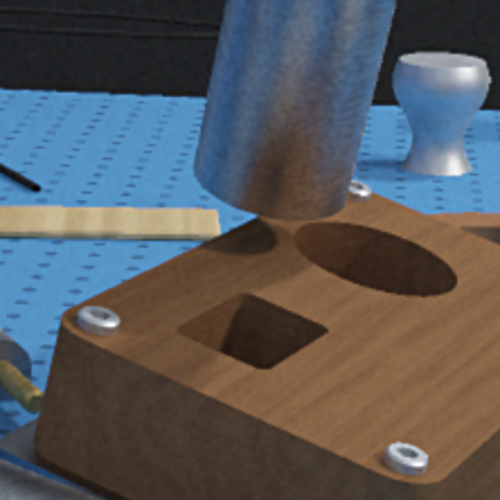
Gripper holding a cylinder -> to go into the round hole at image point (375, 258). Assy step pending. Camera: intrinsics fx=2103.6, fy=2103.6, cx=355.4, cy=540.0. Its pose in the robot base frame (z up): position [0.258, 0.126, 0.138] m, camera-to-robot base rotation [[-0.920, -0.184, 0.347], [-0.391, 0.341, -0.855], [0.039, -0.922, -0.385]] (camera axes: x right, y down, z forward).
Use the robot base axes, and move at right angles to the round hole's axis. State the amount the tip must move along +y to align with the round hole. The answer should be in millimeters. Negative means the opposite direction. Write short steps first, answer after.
Move right ≈ 19.7 mm, along [-0.91, -0.33, -0.24]
Move to the far side ≈ 4.6 mm, along [0.32, -0.94, 0.08]
y: 19.7 × -0.33 + 4.6 × -0.94 = -10.8 mm
So: -10.8

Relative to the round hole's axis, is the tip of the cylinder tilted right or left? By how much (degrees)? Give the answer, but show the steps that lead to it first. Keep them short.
Tip at (270, 182)
20 mm back along its center line: (296, 66)
If it were straight, that would be at (302, 62)
The difference has a component of 4.3 px left
At about 6.51 px/mm, that's 4.3 / 6.51 = 0.7 mm
Its rear end leans asin(0.7 / 20) = 2° that way, so its tip points right
So: right, 2°

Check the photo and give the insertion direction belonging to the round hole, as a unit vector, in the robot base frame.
[0.25, 0.00, -0.97]

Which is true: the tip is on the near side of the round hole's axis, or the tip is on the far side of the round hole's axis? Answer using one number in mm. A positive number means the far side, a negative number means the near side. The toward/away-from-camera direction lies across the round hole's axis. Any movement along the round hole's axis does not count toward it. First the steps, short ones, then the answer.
Tip at (270, 182), round hole at (375, 258)
Gap along the axis ≈ 9.0 mm
Pushed straight in, it lands at (256, 233)
Its miss has a component of 9.8 px to the near side
Scale that way ≈ 2.13 px/mm
Offset = 9.8 / 2.13 = 4.6 mm
So: -4.6

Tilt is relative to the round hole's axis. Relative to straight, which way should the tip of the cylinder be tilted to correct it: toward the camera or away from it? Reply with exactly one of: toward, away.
toward

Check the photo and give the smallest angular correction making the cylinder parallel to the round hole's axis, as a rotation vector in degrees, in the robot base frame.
[7, 1, 2]

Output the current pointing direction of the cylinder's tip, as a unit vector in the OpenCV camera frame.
[-0.22, 0.79, 0.57]

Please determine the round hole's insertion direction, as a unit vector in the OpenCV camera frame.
[-0.27, 0.85, 0.46]

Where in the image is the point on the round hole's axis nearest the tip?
(390, 207)
